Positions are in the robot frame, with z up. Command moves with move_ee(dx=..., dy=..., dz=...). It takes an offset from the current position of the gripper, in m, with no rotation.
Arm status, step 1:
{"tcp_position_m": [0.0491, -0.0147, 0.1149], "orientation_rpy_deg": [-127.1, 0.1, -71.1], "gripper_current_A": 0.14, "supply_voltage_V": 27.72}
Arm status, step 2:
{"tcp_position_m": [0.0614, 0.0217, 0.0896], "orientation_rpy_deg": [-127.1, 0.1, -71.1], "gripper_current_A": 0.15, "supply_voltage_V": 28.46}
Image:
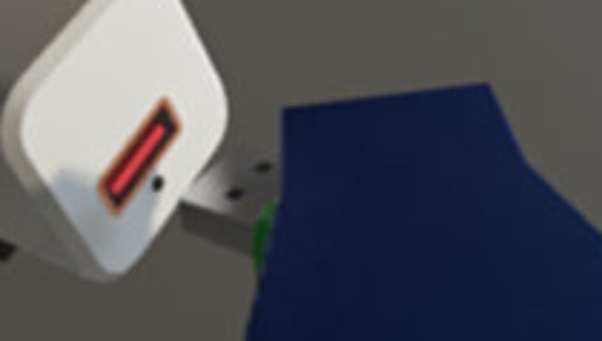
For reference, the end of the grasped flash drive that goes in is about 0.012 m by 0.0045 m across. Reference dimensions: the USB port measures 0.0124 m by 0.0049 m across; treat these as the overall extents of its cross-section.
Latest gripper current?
0.15 A
